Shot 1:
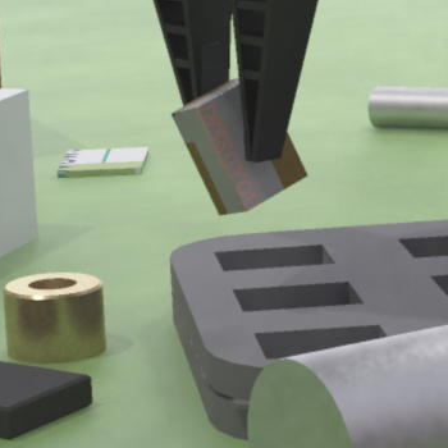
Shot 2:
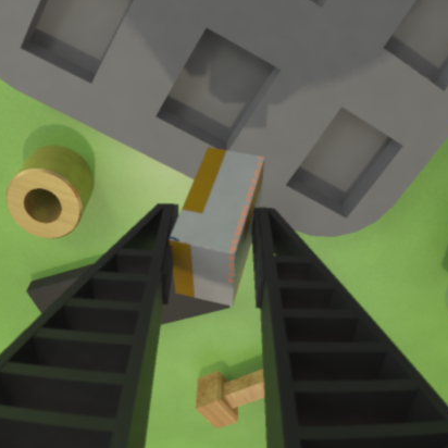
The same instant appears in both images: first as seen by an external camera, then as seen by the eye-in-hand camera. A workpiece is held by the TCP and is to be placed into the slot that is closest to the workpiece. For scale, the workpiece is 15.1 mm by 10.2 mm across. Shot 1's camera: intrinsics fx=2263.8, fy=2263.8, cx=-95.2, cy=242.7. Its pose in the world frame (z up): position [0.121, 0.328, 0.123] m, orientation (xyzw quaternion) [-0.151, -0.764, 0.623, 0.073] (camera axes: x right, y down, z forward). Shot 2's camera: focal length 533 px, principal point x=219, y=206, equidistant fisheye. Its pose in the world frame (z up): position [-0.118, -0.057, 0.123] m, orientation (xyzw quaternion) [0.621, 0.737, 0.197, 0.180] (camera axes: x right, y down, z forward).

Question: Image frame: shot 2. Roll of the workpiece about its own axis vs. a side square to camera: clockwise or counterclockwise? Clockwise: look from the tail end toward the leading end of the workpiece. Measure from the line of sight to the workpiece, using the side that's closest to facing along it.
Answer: Counterclockwise

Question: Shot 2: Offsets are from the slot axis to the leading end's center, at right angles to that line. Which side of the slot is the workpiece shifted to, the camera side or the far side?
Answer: The far side, 10 mm.

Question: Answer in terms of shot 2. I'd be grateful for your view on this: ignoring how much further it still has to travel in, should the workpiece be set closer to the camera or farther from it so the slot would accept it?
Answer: closer

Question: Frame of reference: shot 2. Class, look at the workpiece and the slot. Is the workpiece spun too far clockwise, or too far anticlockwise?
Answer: anticlockwise

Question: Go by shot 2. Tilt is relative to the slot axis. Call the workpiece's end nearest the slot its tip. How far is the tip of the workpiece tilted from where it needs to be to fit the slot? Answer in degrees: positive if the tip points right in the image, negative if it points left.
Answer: +14°

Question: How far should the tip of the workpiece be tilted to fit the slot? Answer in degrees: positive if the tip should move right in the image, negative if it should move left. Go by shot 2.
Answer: -14°

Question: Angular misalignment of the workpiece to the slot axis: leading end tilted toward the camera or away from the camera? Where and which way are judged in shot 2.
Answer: Toward

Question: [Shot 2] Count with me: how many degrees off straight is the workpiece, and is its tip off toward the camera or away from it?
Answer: 18 degrees, toward the camera.
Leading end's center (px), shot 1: x=263, y=195
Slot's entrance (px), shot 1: x=296, y=296
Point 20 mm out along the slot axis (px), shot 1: x=292, y=195
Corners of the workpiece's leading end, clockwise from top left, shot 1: x=219, y=215, x=279, y=180, x=308, y=175, x=247, y=211
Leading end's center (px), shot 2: x=235, y=181
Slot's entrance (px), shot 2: x=216, y=93
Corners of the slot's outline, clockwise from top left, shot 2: x=206, y=27, x=280, y=69, x=226, y=153, x=155, y=116
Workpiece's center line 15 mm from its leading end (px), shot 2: x=213, y=243
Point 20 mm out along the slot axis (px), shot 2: x=214, y=128
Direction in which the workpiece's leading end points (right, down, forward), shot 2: [0.26, -0.72, 0.64]
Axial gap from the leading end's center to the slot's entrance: 22 mm
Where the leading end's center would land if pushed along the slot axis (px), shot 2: x=234, y=134
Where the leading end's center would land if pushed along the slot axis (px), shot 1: x=268, y=309

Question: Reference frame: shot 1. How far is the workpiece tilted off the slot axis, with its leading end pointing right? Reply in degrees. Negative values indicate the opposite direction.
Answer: 22

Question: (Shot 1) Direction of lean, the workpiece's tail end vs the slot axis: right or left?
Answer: Left

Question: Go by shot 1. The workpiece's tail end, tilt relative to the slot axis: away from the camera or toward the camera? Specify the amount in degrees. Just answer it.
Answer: 1 deg away

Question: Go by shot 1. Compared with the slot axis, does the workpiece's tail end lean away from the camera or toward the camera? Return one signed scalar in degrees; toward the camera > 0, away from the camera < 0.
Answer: -1
